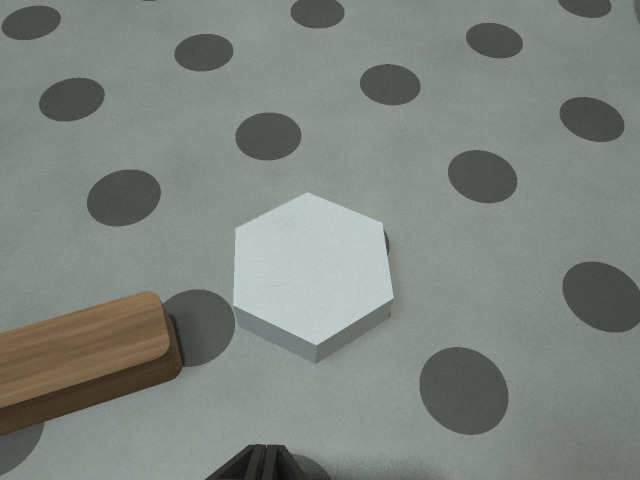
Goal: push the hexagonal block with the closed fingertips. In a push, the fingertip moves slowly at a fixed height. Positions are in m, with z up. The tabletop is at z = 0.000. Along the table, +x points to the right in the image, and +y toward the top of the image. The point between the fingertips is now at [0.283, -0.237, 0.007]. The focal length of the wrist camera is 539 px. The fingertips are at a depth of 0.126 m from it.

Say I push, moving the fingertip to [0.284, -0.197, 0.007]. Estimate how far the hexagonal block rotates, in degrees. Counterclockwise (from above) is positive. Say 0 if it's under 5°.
-7

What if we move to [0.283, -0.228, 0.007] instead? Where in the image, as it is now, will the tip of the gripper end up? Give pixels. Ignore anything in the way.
[268, 430]
